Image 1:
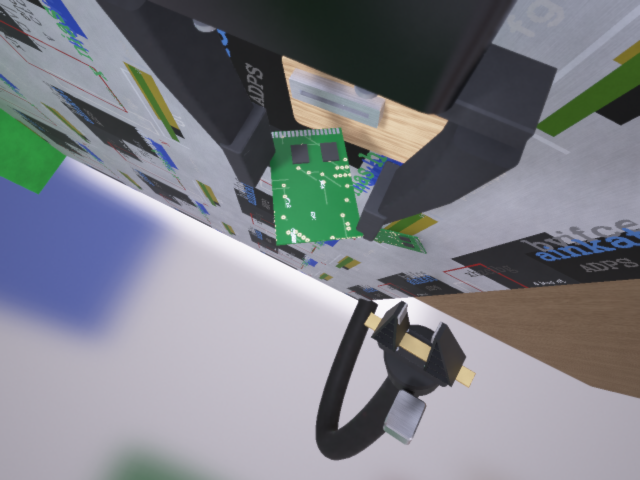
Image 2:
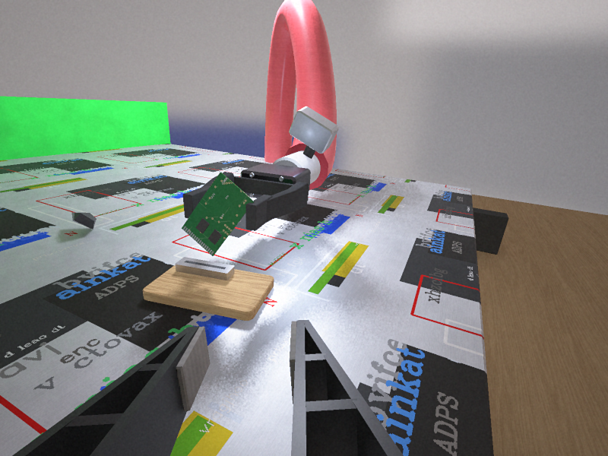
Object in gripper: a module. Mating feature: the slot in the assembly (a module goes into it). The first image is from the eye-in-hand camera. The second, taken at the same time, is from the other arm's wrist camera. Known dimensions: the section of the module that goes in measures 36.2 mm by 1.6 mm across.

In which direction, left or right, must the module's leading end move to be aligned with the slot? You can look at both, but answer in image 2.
Right
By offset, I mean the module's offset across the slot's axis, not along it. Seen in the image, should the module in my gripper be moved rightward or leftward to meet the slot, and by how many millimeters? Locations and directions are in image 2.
Rightward, 5 mm
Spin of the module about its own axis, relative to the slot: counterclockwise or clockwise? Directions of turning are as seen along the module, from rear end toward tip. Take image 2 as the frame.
Clockwise
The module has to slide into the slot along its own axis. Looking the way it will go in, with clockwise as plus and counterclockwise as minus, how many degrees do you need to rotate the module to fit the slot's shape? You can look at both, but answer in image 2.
-5°
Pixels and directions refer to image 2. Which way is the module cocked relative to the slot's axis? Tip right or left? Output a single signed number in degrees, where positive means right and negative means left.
-33
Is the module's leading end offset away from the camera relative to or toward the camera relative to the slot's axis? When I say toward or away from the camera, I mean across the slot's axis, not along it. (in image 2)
Away
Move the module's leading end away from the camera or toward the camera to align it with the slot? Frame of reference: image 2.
Toward
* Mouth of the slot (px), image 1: (333, 103)
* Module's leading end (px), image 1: (304, 130)
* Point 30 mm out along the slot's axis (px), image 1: (307, 152)
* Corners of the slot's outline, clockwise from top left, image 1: (299, 89), (368, 114), (368, 118), (300, 94)
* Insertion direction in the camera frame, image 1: [0.43, -0.87, 0.23]
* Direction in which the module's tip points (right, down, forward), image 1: [-0.13, -0.89, 0.44]
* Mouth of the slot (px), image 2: (204, 264)
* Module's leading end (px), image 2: (197, 242)
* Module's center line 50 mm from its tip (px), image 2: (230, 196)
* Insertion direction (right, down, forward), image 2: [-0.06, 0.93, 0.37]
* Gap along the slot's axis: 20 mm
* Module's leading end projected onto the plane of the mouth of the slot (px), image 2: (198, 263)
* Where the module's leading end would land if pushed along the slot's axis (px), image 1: (322, 98)
